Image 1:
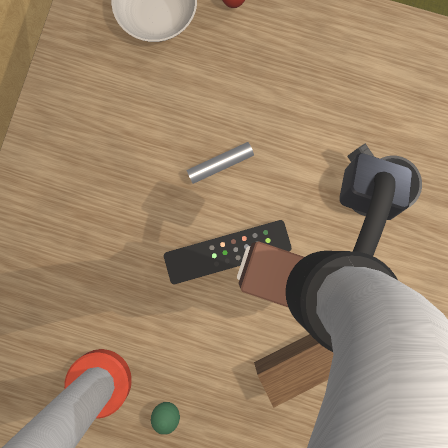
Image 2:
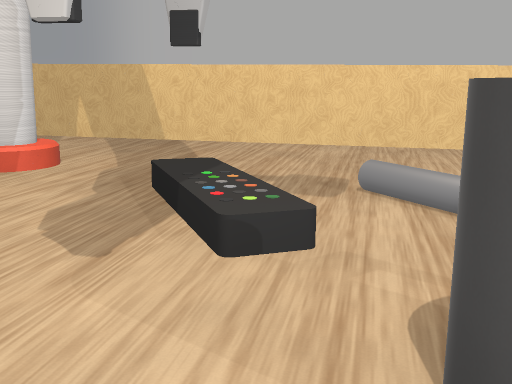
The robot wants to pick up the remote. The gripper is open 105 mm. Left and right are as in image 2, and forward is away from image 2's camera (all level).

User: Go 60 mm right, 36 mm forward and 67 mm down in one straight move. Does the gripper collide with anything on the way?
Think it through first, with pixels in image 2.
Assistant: Path of the gripper's tip: [136, 36] to [276, 182]
Height above the table: 93 mm to 26 mm
Nothing is in the way.
Answer: No.
